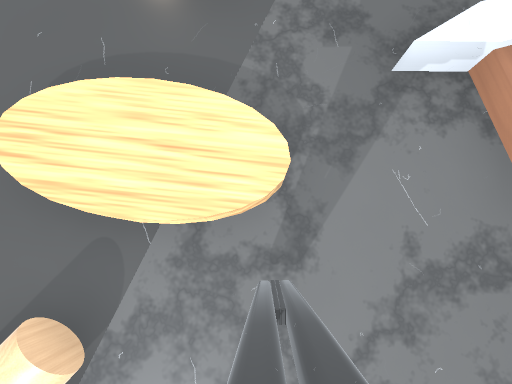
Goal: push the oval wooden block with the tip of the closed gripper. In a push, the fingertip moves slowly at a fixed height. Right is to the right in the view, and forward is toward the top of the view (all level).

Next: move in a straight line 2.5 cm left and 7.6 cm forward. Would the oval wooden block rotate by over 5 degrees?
Yes
